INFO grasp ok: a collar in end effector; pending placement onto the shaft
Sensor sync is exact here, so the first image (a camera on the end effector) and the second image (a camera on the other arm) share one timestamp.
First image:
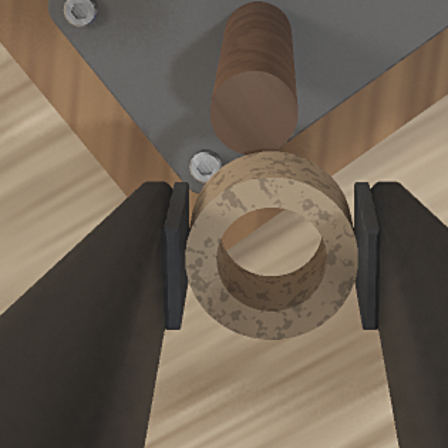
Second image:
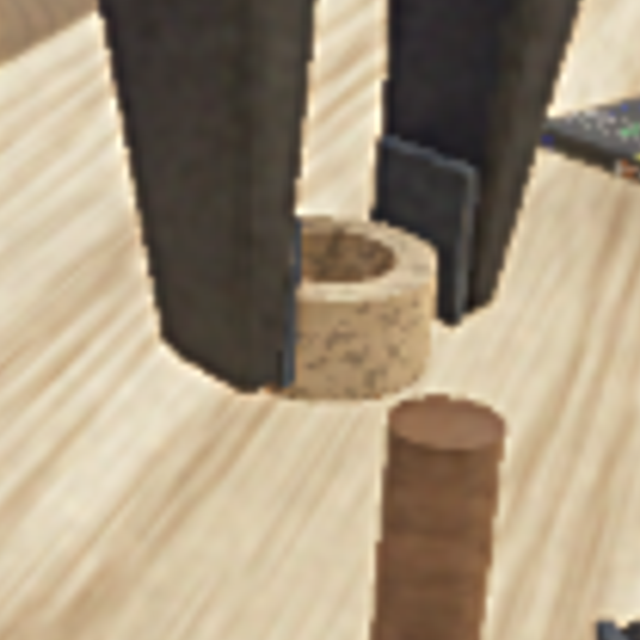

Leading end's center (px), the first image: [271, 227]
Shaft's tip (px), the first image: [254, 113]
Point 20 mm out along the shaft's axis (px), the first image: [251, 161]
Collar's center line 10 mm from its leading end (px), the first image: [271, 256]
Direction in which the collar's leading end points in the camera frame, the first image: [0.00, -0.21, 0.98]
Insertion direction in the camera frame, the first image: [0.00, -0.22, 0.98]
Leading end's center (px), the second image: [322, 356]
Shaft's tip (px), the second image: [446, 421]
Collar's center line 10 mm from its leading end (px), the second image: [328, 265]
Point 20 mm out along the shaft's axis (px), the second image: [465, 229]
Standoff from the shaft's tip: 2 mm
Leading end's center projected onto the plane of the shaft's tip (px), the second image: [321, 372]
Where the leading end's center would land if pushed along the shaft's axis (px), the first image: [271, 222]

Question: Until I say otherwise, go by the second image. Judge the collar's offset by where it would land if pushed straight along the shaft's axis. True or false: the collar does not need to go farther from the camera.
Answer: True

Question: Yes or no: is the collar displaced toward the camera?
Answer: No

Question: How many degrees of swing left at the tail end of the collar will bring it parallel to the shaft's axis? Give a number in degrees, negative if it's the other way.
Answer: 0.3
